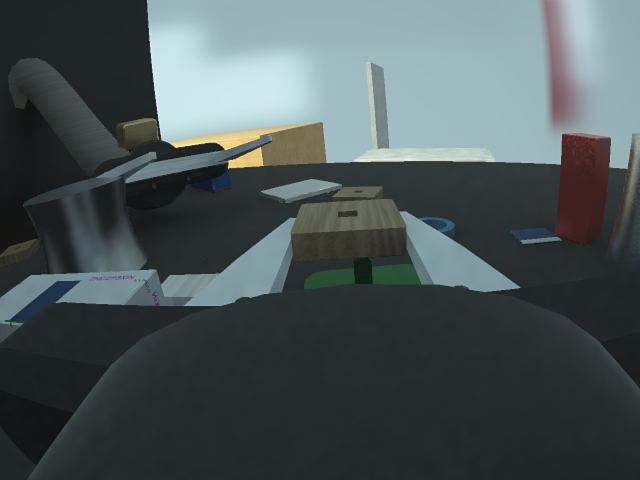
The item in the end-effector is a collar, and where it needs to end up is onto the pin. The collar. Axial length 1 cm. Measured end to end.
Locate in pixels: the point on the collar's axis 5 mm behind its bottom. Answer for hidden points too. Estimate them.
(348, 226)

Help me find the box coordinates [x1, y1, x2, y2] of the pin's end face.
[356, 252, 367, 257]

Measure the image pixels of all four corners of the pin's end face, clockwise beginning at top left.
(356, 253), (366, 252), (367, 256), (357, 257)

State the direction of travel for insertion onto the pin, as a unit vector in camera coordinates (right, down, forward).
[0.09, 0.94, 0.34]

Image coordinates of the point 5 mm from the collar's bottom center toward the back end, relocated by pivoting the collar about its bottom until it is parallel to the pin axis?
(348, 226)

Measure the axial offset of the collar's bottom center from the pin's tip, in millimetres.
8.5 mm

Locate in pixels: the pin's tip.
(361, 255)

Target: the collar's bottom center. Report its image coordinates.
(349, 238)

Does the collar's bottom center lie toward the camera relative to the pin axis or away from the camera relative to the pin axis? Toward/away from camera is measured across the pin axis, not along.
Toward

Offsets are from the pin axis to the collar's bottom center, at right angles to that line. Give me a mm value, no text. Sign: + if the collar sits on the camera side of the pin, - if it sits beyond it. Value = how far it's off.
3.4

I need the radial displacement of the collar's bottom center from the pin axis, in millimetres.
5.7 mm
